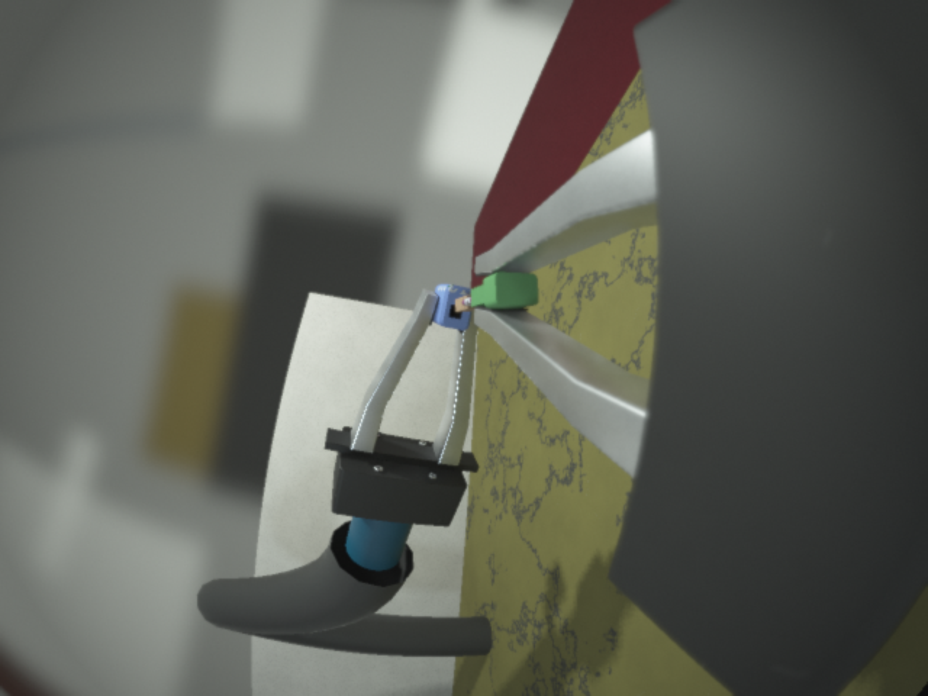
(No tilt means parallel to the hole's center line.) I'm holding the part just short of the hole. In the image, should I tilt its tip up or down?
Up

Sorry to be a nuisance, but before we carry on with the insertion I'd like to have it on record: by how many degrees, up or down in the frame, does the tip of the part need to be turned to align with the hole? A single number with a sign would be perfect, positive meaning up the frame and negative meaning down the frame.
+9°

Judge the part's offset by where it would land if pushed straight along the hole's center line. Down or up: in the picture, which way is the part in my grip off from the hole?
up

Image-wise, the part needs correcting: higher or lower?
Lower
